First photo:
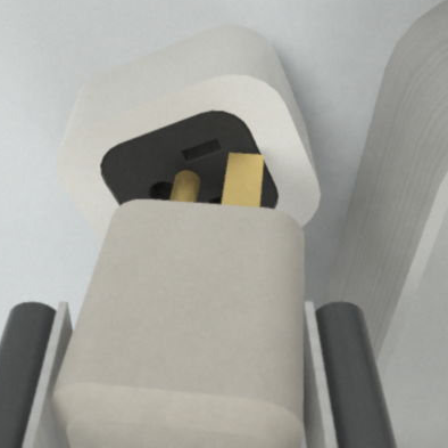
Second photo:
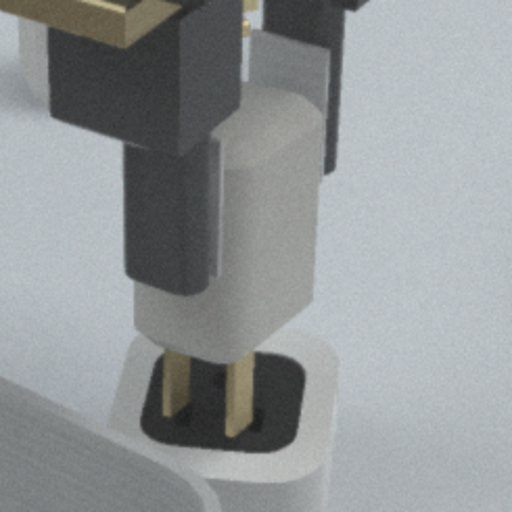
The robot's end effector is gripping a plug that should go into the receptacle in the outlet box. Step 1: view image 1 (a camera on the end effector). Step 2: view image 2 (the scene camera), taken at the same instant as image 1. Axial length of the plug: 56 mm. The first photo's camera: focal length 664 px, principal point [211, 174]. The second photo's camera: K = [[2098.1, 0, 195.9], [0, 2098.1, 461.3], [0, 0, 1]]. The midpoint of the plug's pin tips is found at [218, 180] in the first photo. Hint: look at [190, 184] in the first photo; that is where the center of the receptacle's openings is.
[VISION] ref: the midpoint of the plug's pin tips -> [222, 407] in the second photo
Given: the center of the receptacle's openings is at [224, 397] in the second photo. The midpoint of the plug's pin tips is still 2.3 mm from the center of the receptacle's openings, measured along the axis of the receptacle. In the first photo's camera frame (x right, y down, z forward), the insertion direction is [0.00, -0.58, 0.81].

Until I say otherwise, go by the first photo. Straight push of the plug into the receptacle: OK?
No. Swing the plug's tail end 6 degrees to the right and 4 degrees toward the viewer, pivoting on its tip. Twist it 23 degrees anticlockwise, as seen from its tail end. Move the plug 5.3 mm to the left and 2.8 mm away from the viewer. Then slide it straight in.
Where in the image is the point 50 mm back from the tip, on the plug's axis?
[179, 421]
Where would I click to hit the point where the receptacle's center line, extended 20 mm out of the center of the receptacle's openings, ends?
[187, 254]
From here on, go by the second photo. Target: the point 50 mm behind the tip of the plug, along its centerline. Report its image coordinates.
[229, 143]
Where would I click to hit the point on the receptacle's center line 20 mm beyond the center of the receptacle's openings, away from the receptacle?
[226, 305]
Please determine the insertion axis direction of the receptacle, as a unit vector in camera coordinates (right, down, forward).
[-0.01, 0.78, 0.62]
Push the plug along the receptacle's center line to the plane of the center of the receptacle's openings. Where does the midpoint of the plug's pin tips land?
[221, 418]
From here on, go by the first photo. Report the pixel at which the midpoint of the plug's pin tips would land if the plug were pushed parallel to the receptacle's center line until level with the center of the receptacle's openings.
[218, 173]
